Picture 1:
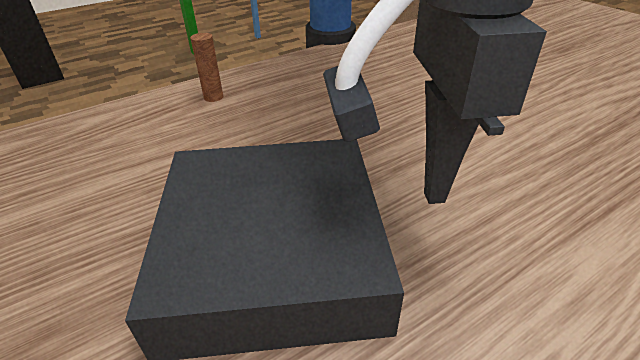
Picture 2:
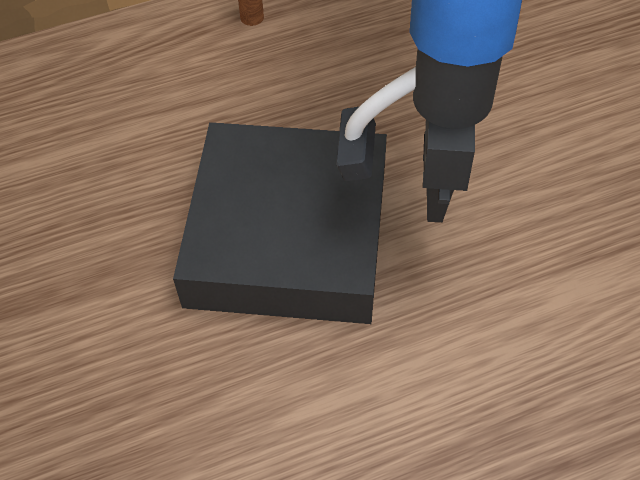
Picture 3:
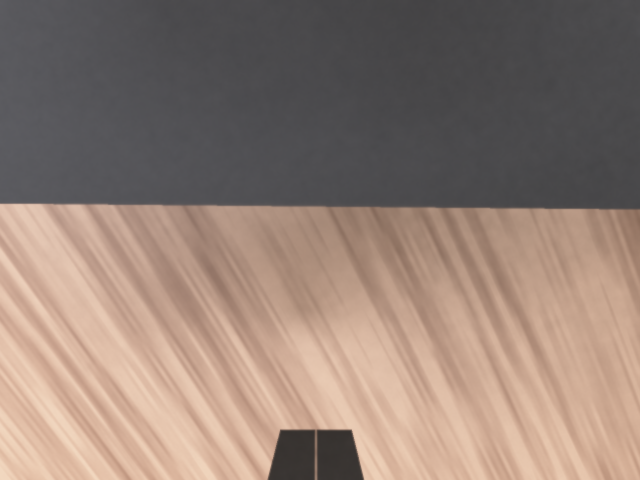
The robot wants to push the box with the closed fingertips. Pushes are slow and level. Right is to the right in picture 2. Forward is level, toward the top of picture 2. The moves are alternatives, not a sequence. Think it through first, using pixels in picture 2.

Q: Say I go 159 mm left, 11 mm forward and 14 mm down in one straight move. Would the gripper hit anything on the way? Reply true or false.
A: Path of the gripper's tip: [434, 217] to [258, 218]
Height above the table: 45 mm to 31 mm
After 42 mm, a finger hits the box at [380, 204].
Answer: true

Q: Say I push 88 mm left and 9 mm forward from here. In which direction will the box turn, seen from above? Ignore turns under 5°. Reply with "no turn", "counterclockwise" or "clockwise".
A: Center of mass: [287, 219]
Path: [434, 217] to [335, 210]
The line of the push goes through the center of mass.
That leaves almost no lever to turn it.
Answer: no turn
